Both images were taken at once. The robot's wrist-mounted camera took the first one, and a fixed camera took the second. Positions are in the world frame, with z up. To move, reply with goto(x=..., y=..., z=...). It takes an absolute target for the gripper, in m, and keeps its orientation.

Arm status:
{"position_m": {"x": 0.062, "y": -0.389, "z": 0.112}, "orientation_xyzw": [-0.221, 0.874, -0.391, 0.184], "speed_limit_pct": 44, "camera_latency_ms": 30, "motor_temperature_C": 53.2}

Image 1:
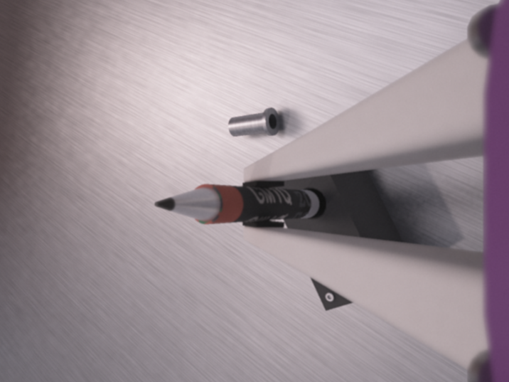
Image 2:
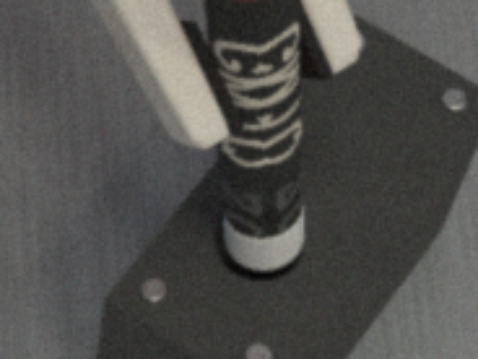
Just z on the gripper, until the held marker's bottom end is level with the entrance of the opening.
goto(x=0.062, y=-0.389, z=0.110)
